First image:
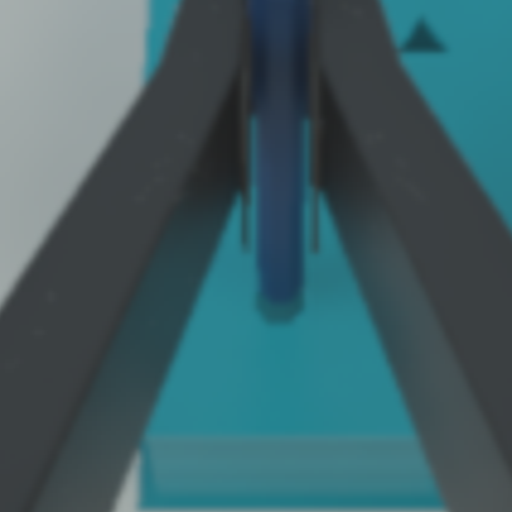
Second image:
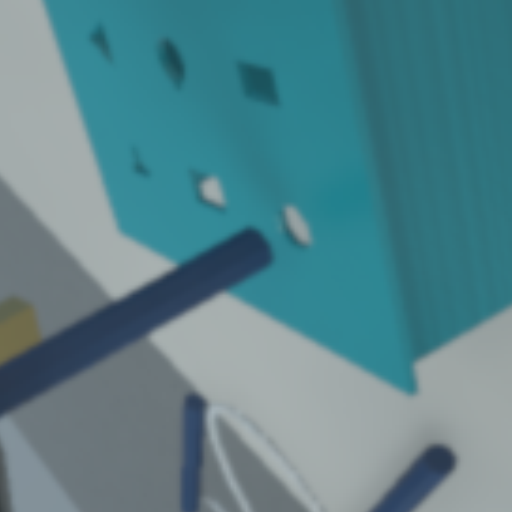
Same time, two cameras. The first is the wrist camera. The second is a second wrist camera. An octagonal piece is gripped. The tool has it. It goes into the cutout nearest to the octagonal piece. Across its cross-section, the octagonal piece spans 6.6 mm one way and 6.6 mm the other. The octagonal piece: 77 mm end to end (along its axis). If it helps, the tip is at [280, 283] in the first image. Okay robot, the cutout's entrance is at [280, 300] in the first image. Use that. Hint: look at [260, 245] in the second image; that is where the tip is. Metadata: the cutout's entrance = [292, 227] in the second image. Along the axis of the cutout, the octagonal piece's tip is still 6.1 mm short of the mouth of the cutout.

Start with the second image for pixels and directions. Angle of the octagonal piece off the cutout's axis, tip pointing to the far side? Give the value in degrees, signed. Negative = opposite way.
0

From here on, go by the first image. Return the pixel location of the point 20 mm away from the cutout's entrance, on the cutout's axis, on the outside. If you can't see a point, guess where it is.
[280, 240]

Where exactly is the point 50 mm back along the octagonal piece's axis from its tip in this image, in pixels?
[280, 102]

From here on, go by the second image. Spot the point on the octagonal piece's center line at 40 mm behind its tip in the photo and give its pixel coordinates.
[39, 369]

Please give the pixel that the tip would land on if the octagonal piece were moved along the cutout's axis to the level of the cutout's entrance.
[292, 227]

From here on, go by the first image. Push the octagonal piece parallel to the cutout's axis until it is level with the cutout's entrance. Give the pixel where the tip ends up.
[280, 300]
